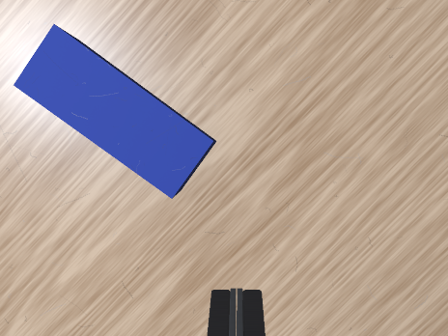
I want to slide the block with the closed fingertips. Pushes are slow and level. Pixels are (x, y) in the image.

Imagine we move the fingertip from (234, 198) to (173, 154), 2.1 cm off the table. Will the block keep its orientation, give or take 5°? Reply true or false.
true
